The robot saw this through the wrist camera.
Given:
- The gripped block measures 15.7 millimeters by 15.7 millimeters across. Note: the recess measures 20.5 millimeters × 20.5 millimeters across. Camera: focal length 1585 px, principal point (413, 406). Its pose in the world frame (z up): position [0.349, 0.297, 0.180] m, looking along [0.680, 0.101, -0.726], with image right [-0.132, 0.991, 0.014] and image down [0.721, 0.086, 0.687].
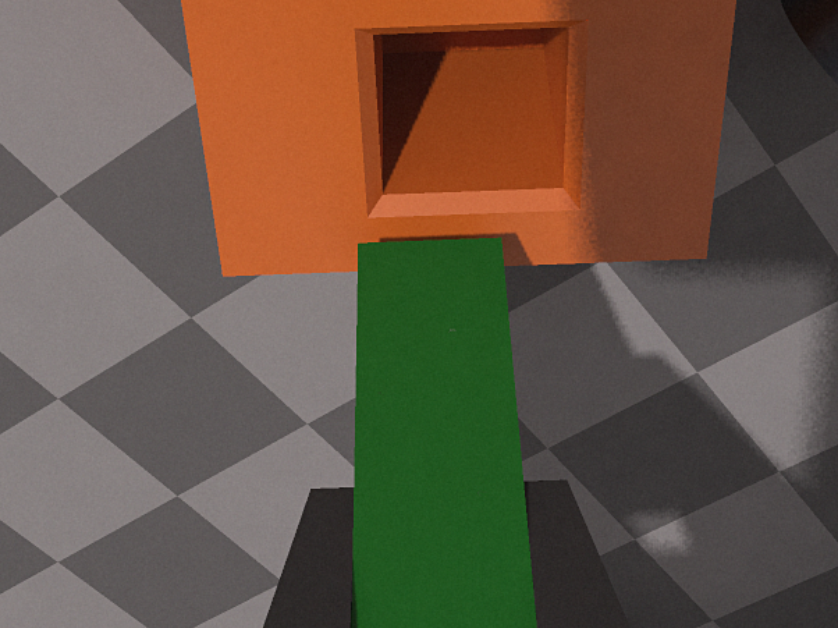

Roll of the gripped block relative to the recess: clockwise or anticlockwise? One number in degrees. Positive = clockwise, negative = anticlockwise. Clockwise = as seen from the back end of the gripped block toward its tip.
0
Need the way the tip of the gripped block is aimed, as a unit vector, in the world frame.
[0.00, 0.00, -1.00]
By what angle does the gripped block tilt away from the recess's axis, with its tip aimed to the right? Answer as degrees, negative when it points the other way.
0
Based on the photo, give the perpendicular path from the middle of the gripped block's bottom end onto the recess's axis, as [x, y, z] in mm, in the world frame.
[-18.3, 2.0, 0.0]
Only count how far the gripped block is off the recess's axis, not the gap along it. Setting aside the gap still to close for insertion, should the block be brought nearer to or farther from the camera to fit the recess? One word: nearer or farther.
nearer
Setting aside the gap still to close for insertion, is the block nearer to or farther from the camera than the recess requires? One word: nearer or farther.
farther
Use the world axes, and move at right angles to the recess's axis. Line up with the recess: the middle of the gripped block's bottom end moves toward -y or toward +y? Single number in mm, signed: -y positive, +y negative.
-2.0
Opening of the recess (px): (472, 123)
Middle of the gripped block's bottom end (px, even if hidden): (431, 292)
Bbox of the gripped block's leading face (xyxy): [363, 238, 496, 344]
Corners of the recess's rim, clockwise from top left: (372, 43), (570, 36), (564, 197), (382, 204)
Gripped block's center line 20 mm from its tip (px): (436, 415)
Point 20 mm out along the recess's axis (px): (480, 236)
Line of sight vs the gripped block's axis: 39 degrees
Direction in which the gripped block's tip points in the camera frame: [-0.01, -0.69, 0.73]
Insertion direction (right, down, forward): [-0.01, -0.69, 0.73]
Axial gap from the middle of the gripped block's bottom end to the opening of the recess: 6.9 mm
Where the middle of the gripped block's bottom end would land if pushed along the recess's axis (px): (430, 255)
